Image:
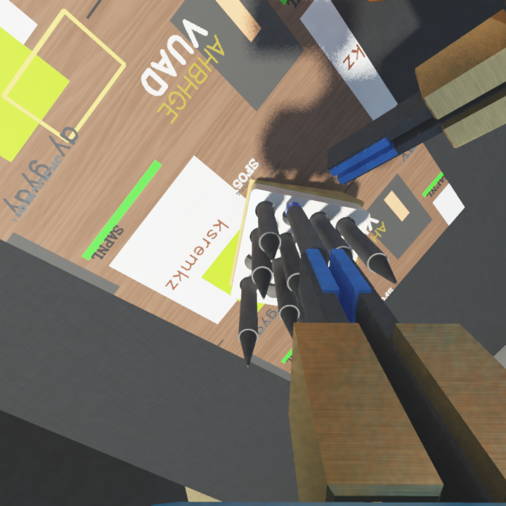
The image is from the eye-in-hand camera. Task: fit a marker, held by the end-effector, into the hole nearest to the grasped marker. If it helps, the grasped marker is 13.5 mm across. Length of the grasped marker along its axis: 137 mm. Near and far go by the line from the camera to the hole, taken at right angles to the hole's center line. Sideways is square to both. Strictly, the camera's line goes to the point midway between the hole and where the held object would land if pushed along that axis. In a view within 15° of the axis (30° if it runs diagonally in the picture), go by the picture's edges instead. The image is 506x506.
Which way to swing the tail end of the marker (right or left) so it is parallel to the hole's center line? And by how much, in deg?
0°
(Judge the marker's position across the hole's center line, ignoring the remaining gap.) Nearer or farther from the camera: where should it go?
farther
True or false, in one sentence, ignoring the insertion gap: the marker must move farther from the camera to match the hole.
True, it must move farther from the camera.
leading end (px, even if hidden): (293, 209)
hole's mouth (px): (292, 216)
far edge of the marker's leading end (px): (296, 216)
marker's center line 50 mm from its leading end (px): (301, 227)
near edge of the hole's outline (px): (288, 207)
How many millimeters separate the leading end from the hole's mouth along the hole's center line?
Unclear from this far: probably 3 to 33 mm. A closer look would settle it.
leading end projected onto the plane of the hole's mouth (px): (292, 207)
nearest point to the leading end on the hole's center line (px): (293, 219)
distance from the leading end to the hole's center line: 7 mm
